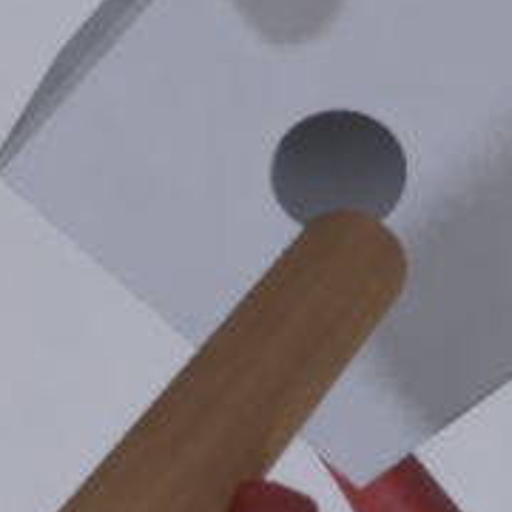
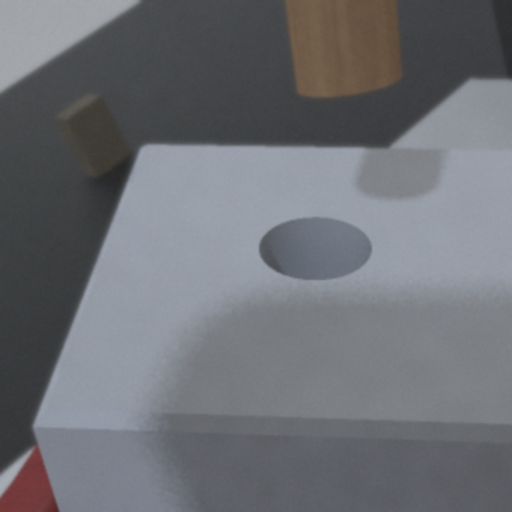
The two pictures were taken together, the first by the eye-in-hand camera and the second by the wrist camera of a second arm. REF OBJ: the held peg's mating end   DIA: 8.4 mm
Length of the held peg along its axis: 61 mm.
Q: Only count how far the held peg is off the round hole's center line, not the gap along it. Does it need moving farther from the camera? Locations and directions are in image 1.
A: Yes.
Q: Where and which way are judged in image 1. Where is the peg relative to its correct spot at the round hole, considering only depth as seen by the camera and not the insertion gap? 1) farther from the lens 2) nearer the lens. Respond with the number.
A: 2
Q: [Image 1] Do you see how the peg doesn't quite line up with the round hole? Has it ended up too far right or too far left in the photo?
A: It's ended up too far right.
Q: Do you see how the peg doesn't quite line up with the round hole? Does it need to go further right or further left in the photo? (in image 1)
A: It needs to go further left.
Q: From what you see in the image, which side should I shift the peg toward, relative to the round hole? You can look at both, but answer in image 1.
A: The left
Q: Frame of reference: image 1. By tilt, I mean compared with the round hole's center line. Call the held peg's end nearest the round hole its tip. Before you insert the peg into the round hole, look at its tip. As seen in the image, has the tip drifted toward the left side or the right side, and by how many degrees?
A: The right side, 14 degrees
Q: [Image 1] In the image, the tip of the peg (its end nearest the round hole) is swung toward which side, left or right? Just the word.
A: right
